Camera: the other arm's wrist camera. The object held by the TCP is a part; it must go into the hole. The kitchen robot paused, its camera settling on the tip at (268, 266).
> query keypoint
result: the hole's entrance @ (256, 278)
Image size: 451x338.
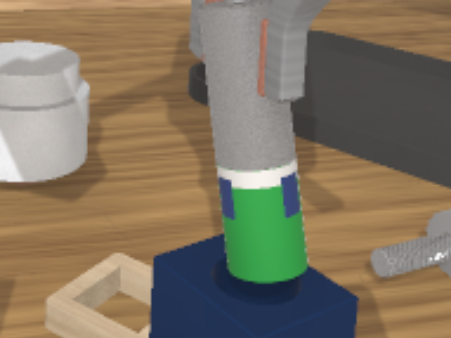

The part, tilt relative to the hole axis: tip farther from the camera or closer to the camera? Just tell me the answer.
closer
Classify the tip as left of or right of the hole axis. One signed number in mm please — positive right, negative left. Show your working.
Tip at (268, 266), hole at (256, 278)
Gap along the axis ≈ 2.2 mm
Pushed straight in, it lands at (267, 274)
Its miss has a component of 11.0 px right
Scale that way ≈ 3.9 px/mm
Offset = 11.0 / 3.9 = 2.8 mm
Answer: 2.8
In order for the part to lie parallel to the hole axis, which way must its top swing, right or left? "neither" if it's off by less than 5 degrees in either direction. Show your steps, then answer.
Tip at (268, 266)
50 mm back along its center line: (246, 77)
If it were straight, that would be at (281, 84)
The difference has a component of 36.2 px left
At about 3.93 px/mm, that's 36.2 / 3.93 = 9.2 mm
Its top leans asin(9.2 / 50) = 11° that way, so its tip points right
Answer: right
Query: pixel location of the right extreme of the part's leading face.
(308, 265)
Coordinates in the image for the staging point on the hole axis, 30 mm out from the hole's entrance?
(264, 170)
